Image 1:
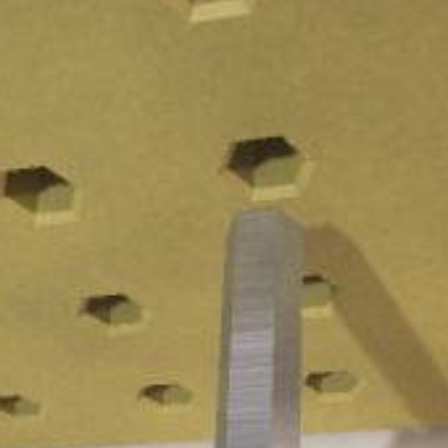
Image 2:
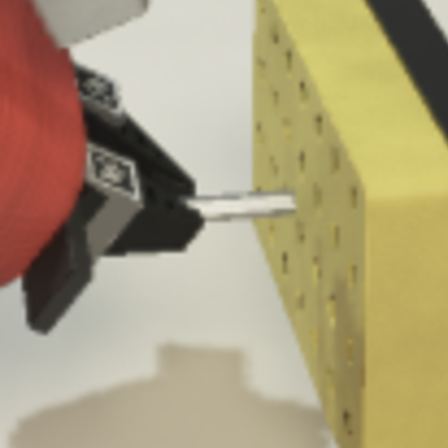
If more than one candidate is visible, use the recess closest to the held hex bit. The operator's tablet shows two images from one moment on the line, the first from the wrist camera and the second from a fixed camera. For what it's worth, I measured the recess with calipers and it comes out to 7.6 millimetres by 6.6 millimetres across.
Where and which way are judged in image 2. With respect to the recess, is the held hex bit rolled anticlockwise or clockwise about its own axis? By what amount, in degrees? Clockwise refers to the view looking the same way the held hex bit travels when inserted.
0°
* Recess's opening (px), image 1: (266, 170)
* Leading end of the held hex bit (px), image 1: (264, 227)
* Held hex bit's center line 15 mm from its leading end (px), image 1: (259, 374)
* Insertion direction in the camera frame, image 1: [0.03, -0.92, 0.39]
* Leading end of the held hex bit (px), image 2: (294, 202)
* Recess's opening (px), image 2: (317, 200)
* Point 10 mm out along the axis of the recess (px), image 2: (280, 203)
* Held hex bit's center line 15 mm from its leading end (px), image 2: (238, 206)
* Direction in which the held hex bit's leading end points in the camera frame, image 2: [0.96, -0.04, 0.29]
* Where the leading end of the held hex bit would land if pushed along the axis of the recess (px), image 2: (317, 200)
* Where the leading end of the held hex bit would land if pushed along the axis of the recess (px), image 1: (266, 170)
